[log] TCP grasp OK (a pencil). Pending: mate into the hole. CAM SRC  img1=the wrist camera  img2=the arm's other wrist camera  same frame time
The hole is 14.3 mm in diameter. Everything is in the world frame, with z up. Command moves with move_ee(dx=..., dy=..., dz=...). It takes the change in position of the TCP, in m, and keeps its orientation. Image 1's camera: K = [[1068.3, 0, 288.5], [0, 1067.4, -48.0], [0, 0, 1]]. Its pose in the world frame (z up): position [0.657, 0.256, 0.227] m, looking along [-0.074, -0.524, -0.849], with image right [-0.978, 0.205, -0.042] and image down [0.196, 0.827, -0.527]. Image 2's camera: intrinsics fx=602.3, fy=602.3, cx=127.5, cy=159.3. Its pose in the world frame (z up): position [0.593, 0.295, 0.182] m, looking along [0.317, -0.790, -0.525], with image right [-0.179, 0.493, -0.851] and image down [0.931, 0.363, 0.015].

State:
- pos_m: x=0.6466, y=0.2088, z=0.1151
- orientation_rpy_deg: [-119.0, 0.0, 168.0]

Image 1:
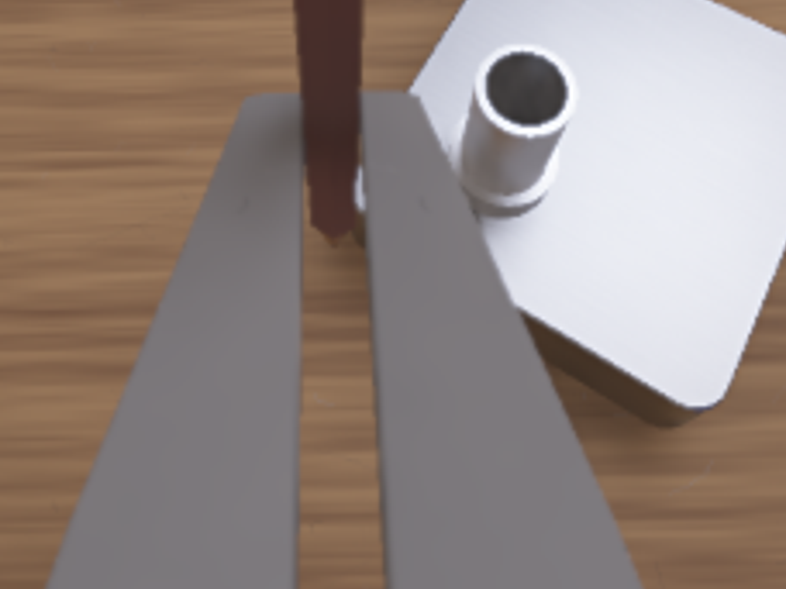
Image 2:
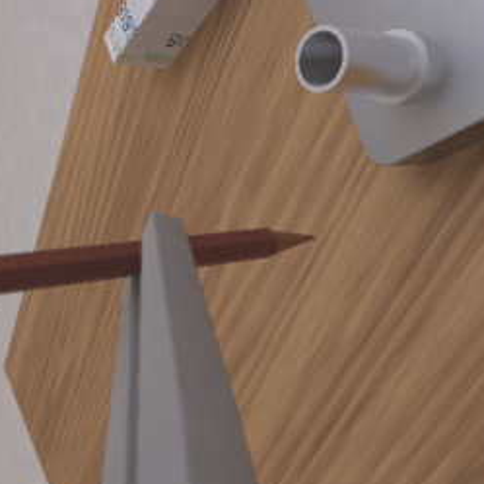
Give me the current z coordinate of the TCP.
0.1151 m

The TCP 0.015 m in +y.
move_ee(dx=0.0000, dy=0.0150, dz=0.0000)

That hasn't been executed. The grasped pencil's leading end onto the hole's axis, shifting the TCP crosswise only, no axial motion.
move_ee(dx=-0.0385, dy=-0.0222, dz=0.0000)
